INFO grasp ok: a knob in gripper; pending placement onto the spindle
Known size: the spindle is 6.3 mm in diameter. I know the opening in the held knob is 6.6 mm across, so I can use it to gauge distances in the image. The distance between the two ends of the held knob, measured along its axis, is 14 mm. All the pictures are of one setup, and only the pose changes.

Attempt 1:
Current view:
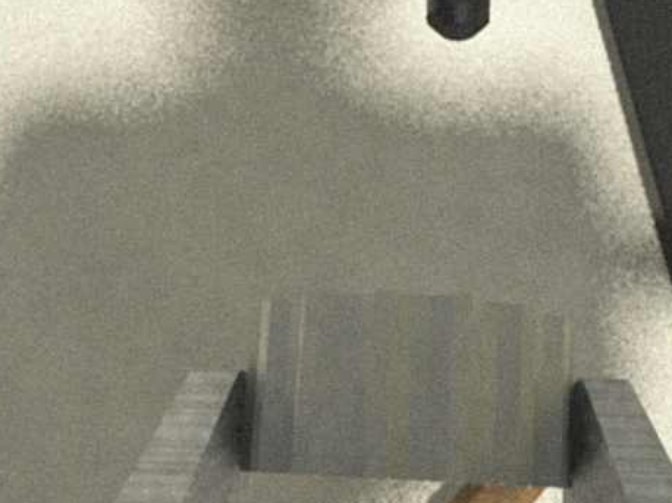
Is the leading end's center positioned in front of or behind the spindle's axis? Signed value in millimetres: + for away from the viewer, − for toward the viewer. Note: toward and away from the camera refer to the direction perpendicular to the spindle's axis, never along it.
0
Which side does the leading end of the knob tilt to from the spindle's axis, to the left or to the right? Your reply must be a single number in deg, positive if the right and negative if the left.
1
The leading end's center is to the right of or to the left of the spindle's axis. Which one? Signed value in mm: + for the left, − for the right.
4
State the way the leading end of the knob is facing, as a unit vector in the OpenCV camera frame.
[0.05, -0.98, 0.17]
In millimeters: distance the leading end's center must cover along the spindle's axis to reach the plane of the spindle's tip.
29 mm

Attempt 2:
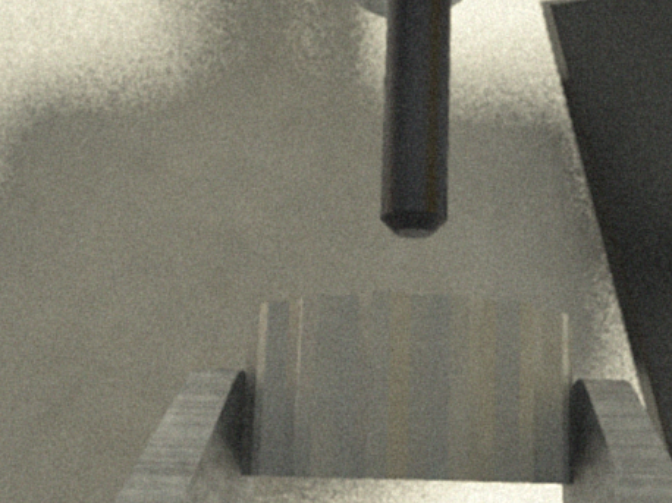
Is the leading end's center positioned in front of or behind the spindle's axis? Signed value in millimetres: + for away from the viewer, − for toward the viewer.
0
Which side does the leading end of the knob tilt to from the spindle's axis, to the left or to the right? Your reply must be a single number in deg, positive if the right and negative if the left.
0
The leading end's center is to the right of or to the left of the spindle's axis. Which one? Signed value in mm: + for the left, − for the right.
0
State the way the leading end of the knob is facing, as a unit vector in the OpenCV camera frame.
[0.03, -0.99, 0.17]
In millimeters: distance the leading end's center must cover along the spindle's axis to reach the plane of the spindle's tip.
8 mm

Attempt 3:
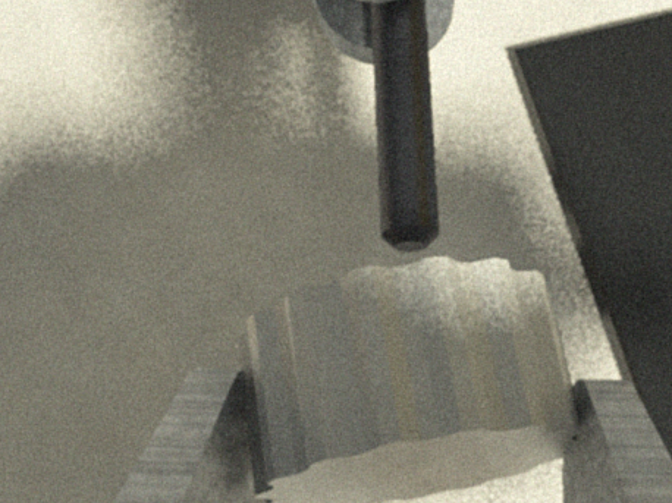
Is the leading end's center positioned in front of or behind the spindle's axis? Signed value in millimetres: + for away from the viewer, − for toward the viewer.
-10
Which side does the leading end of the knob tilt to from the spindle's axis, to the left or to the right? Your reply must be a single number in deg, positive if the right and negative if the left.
-7
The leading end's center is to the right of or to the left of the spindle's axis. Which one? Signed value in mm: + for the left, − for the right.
2
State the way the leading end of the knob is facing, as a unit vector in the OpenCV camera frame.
[-0.17, -0.93, 0.33]
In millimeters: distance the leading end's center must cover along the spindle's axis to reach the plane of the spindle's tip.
10 mm
